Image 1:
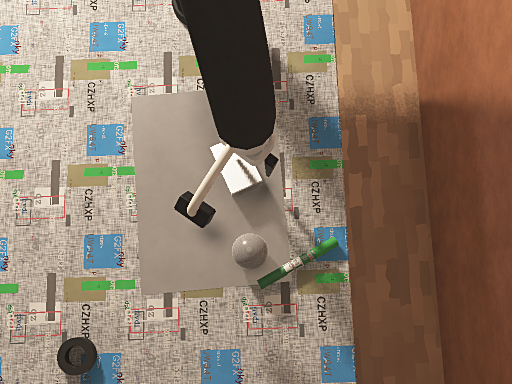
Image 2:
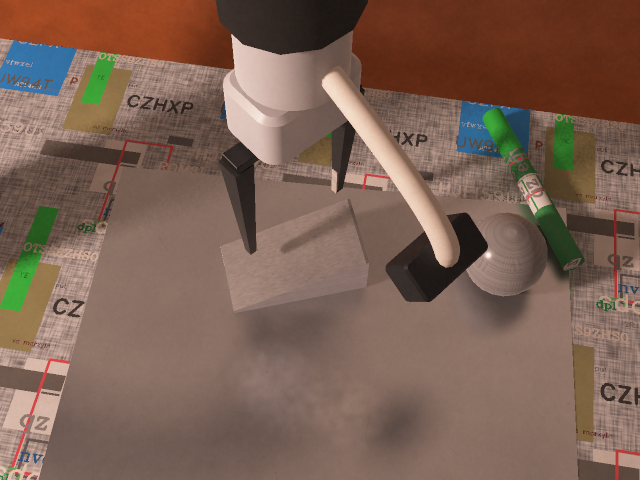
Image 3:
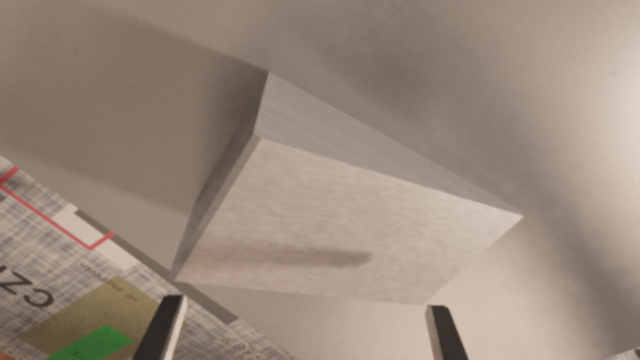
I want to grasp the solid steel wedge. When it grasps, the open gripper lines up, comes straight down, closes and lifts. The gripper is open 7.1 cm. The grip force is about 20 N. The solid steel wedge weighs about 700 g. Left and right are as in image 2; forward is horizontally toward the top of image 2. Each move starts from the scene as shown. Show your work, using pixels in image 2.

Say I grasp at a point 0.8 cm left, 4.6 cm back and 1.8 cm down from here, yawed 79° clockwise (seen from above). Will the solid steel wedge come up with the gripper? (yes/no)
Open fingertips: [242, 262] and [323, 319]
Their height above the table: 1.1 cm
Way in: clear.
The fingers overlap it by 0.5 cm from their tips.
They meet a corner or a slope.
That's too steep for friction to hold.
Answer: no

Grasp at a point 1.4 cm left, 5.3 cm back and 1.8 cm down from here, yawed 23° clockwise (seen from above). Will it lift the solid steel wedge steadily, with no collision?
Open fingertips: [222, 314] and [324, 285]
Their height above the table: 1.1 cm
Way in: a finger hits the solid steel wedge at [332, 276].
Answer: No

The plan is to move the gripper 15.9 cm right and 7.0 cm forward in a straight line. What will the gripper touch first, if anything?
Path of the gripper's tip: [295, 219] to [515, 141]
Height above the table: 2.9 cm to 2.9 cm
After 5.7 cm, a finger hits the solid steel wedge at [334, 222].
Answer: The solid steel wedge

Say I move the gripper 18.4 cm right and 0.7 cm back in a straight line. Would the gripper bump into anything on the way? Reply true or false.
Path of the gripper's tip: [295, 219] to [562, 229]
Height above the table: 2.9 cm to 2.9 cm
After 5.8 cm, a finger hits the solid steel wedge at [343, 254].
Answer: true
